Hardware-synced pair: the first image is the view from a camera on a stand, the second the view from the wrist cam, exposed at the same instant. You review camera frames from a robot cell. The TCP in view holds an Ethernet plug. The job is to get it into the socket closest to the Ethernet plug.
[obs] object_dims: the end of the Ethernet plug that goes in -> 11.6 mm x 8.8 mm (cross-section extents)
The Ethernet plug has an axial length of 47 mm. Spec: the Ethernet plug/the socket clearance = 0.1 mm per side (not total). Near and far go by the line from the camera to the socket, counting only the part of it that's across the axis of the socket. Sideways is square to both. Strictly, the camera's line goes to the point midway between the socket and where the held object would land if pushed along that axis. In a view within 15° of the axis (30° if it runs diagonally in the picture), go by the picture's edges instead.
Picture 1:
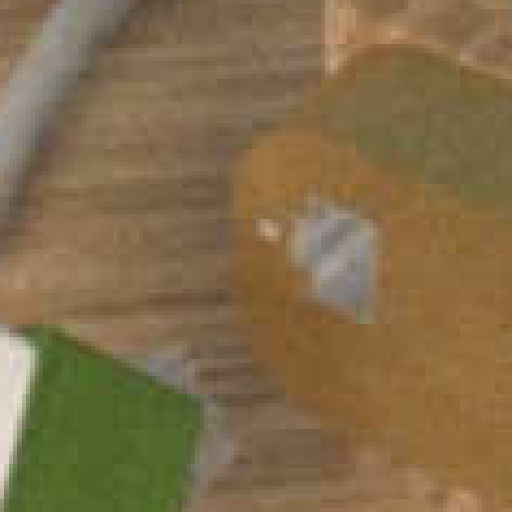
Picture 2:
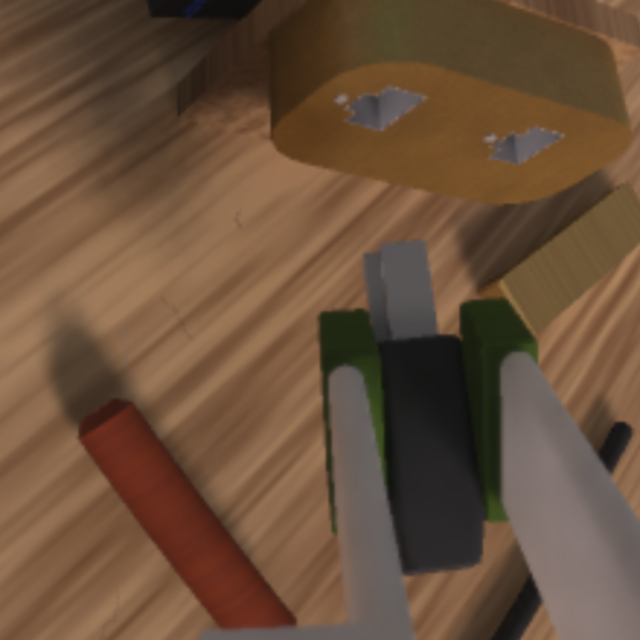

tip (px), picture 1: (188, 402)
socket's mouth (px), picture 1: (341, 261)
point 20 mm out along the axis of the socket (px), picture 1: (219, 374)
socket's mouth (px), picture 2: (385, 109)
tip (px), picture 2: (399, 254)
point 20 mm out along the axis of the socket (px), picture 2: (397, 224)
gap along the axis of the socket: 25 mm
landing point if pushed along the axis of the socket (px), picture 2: (384, 109)
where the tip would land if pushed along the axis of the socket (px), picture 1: (341, 261)

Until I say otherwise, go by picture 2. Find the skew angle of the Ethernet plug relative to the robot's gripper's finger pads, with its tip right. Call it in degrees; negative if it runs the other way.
-2

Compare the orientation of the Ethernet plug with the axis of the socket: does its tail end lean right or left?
right

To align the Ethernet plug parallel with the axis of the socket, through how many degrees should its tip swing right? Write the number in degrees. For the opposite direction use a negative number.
2

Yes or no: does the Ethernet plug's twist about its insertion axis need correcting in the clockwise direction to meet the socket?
Yes

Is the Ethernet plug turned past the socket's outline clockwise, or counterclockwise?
counterclockwise

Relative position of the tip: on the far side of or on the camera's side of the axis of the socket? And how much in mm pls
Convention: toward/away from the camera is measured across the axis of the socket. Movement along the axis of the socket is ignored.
0 mm

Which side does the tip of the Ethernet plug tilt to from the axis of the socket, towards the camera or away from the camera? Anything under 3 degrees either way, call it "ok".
ok
